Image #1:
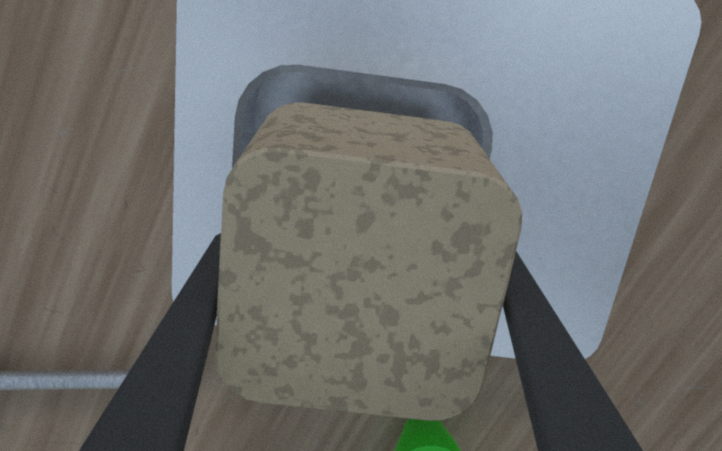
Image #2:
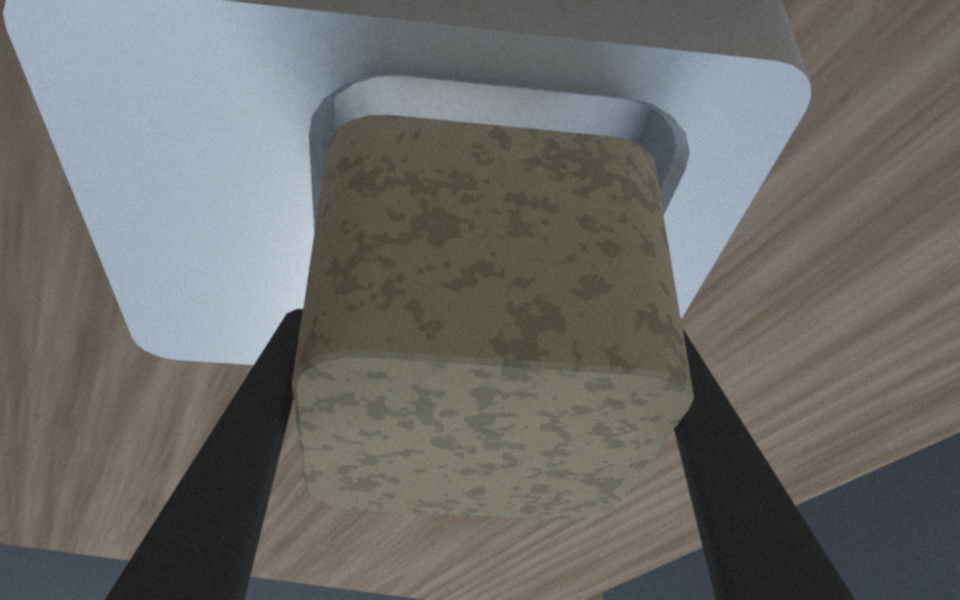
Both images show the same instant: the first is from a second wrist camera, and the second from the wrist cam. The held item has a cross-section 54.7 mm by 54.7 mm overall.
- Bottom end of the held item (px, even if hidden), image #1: [361, 216]
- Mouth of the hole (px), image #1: [355, 200]
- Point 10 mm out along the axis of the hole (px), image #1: [355, 213]
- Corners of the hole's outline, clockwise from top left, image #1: [245, 66], [494, 98], [449, 314], [232, 289]
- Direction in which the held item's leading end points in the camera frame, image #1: [0.00, -0.37, 0.93]
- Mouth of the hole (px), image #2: [487, 220]
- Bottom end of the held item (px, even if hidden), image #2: [479, 233]
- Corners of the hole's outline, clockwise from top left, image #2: [318, 76], [699, 114], [604, 320], [327, 300]
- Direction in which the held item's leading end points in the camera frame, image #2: [0.00, -0.82, 0.57]
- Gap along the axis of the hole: 5.3 mm
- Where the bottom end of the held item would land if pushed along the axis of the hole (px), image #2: [479, 211]
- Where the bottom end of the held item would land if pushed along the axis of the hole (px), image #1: [361, 209]

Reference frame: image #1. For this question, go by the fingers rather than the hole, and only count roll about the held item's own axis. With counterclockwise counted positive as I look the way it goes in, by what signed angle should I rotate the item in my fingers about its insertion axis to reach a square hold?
7°

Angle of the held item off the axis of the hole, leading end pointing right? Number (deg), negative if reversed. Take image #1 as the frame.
0

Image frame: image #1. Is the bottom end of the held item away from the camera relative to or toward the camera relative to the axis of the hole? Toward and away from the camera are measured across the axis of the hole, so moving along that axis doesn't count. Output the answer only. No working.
Away

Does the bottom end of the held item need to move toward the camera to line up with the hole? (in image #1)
Yes

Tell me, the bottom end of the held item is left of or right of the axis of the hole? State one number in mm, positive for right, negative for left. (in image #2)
-1.5

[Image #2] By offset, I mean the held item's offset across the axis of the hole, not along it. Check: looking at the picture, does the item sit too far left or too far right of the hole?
Too far left
